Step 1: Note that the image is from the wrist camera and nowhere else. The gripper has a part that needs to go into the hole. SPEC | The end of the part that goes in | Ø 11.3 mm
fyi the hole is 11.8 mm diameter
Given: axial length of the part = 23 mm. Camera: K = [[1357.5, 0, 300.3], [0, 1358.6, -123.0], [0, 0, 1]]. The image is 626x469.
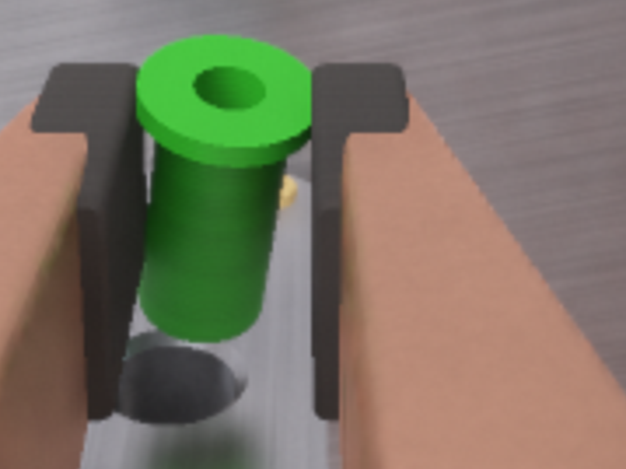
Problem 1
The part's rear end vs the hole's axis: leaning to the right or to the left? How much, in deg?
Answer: right, 5.4°
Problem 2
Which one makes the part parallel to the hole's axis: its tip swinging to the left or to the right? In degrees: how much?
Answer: right, 5.4°
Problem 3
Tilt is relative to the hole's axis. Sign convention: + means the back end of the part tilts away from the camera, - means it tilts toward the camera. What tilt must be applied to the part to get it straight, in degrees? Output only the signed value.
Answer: +11.2
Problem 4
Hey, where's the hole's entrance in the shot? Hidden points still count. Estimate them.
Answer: (171, 374)
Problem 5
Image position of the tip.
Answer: (200, 295)
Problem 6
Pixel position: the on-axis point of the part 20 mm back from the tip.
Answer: (225, 116)
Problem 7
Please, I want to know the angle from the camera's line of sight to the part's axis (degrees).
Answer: 45.9°
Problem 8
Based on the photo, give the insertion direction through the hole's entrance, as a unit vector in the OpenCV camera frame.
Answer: [-0.03, 0.96, 0.28]
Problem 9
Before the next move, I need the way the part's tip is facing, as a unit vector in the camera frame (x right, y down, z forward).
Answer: [-0.14, 0.88, 0.45]
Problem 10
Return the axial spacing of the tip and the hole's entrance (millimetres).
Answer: 8.1 mm
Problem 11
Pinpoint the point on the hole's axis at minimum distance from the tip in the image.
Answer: (171, 297)
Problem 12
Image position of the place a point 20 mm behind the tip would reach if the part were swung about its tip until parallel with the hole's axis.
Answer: (202, 91)
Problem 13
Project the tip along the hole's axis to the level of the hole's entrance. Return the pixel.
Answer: (200, 372)
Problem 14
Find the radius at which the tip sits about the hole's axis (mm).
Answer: 2.6 mm
